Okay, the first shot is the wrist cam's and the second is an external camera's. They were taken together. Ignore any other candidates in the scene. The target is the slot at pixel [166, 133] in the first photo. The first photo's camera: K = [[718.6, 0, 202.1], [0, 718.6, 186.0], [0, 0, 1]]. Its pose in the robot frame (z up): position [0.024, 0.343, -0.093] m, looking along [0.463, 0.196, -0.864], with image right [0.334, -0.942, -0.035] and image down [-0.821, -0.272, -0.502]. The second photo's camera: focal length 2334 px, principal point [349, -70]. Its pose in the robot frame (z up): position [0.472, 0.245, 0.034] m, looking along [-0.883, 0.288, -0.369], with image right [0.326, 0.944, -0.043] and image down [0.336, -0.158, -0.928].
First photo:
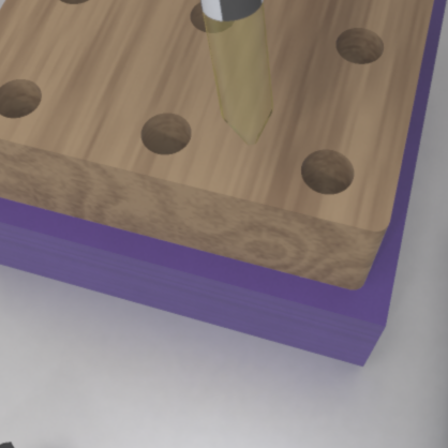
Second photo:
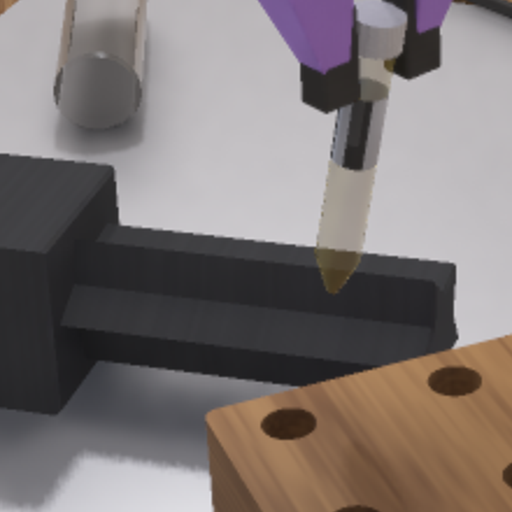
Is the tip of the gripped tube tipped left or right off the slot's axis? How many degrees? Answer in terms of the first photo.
right, 6°

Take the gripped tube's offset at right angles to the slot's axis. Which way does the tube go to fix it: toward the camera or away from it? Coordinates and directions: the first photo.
Away from the camera, 17 mm.

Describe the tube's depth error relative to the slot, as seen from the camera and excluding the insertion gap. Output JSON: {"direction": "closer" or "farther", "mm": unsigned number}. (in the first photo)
{"direction": "closer", "mm": 17}

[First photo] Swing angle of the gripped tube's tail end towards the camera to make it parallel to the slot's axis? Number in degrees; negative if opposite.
9

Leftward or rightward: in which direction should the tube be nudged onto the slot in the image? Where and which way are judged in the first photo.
Leftward

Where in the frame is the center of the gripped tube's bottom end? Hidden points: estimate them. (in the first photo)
[251, 140]

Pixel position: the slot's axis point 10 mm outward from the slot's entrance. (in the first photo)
[162, 105]

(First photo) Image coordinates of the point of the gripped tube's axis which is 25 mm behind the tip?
[235, 28]

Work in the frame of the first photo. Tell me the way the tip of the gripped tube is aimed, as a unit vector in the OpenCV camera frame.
[0.14, 0.62, 0.77]

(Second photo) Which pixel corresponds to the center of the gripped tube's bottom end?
[332, 290]

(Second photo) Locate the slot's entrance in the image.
[454, 381]

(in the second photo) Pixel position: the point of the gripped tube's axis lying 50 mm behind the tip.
[369, 66]

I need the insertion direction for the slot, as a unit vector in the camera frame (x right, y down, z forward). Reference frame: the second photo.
[0.04, 0.93, 0.37]

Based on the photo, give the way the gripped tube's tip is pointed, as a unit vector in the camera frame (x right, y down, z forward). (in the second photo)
[-0.14, 0.90, 0.41]

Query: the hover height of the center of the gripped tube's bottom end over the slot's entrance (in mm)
20 mm

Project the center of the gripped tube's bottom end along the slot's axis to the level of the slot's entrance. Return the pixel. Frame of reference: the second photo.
[336, 380]

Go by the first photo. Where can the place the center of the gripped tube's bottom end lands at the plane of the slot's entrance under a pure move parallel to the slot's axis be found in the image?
[248, 197]
